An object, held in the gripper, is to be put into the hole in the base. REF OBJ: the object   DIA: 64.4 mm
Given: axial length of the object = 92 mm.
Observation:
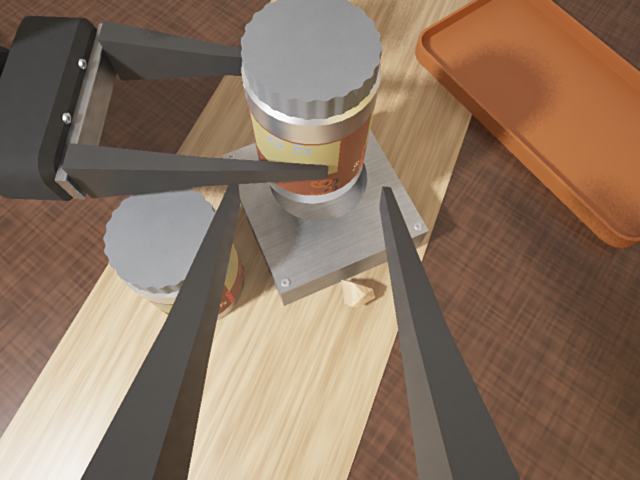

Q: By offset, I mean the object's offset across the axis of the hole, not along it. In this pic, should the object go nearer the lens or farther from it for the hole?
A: Farther

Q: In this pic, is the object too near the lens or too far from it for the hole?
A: Too near

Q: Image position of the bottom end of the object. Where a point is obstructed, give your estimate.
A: (311, 158)

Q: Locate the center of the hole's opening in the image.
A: (318, 176)

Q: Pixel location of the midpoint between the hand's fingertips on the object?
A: (329, 117)

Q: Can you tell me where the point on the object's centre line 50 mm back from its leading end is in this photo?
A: (311, 106)

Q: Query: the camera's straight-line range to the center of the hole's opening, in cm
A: 32.4 cm

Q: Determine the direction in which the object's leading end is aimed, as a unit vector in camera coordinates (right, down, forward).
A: [-0.02, 0.37, 0.93]

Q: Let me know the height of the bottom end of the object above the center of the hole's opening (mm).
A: 40.2 mm

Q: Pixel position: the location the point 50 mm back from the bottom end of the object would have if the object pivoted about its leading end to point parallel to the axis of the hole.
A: (311, 106)

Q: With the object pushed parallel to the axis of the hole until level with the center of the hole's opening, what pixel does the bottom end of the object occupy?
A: (311, 188)

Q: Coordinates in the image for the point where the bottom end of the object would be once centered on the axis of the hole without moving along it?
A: (319, 144)
